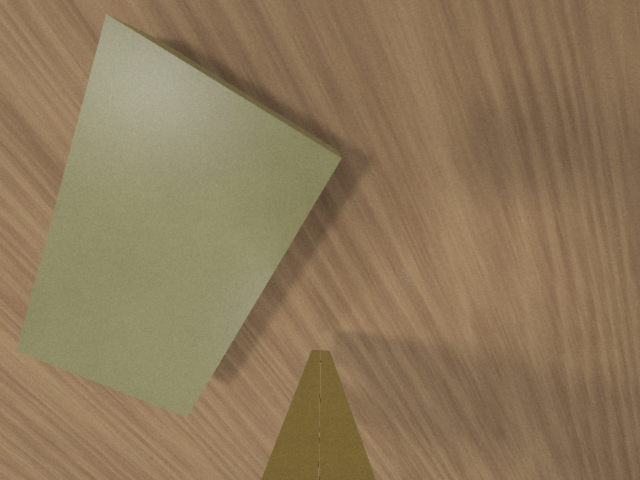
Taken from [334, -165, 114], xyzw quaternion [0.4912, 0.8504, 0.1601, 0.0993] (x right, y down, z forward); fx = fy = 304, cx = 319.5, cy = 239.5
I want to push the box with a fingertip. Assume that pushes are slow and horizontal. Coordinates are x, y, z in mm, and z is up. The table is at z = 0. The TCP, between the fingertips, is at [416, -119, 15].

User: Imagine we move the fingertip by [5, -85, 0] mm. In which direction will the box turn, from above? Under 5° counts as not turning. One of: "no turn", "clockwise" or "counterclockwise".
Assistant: clockwise
